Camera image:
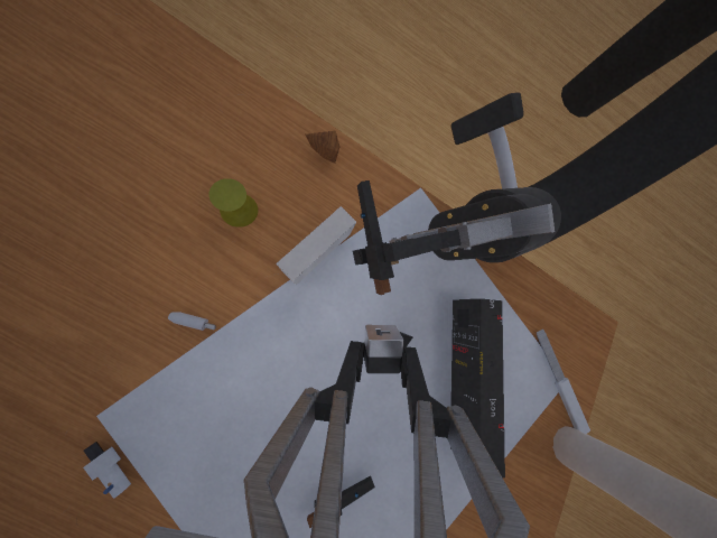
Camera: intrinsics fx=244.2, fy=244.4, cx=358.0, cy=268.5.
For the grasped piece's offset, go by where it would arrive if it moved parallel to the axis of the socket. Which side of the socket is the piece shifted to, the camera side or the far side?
The far side, 4.8 mm.

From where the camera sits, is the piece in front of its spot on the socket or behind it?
behind

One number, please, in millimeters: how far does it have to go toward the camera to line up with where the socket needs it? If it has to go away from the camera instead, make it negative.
+4.8 mm

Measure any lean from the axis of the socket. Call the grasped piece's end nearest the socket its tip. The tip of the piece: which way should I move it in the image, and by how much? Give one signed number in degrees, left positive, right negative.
15°

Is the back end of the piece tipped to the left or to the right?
left

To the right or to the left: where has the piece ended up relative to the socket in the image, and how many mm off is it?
To the left, 1.1 mm

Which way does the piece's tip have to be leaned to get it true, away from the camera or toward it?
Away
